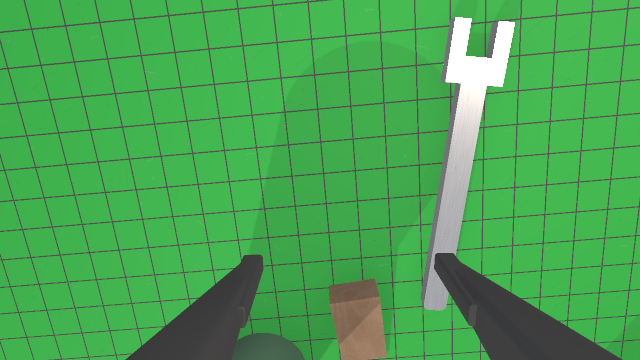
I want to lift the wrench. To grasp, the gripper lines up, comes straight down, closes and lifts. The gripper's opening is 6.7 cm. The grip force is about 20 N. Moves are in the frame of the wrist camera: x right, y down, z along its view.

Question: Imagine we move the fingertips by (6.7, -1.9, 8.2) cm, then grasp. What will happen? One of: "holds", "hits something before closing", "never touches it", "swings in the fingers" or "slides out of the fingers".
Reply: holds

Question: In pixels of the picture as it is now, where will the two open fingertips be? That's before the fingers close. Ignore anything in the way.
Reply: (393, 201) and (503, 200)
